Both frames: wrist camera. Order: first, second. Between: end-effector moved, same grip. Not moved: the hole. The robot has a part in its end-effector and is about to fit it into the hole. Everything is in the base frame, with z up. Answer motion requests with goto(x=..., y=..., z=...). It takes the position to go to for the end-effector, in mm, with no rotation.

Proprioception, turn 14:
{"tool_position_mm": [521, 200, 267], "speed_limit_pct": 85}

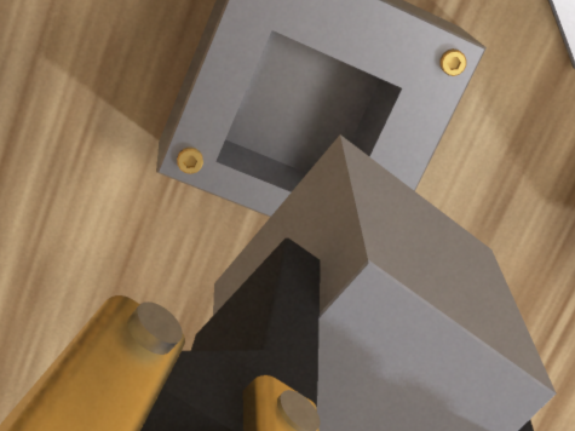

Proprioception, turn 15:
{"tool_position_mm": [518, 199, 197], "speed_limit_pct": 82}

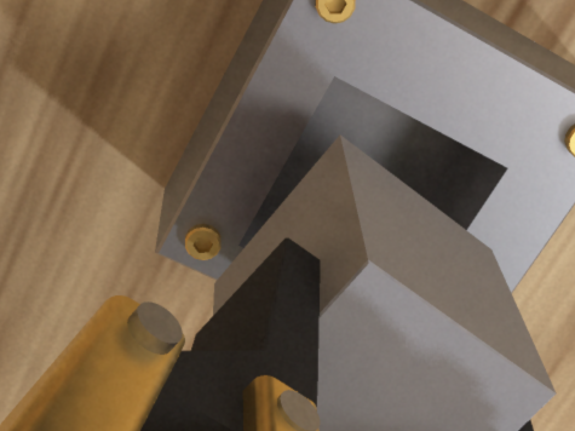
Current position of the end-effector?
[518, 199, 197]
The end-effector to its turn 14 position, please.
goto(x=521, y=200, z=267)
